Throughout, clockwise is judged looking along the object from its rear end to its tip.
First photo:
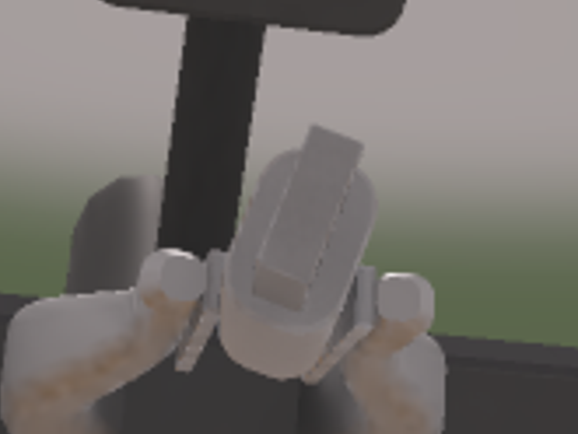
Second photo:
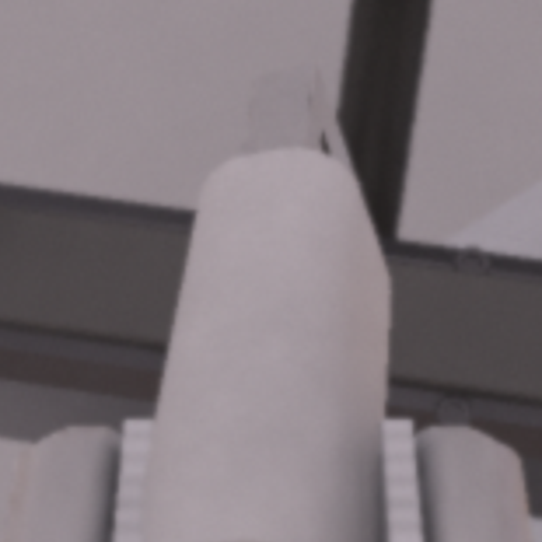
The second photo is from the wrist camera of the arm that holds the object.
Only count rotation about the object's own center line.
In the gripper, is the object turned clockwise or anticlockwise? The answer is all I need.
Anticlockwise
